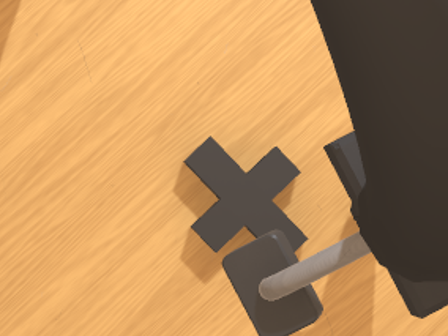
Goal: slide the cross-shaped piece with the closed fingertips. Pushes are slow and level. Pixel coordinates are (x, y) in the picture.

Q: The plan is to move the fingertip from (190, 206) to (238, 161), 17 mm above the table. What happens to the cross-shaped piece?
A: It slides, and turns clockwise by about 30° (seen from above).
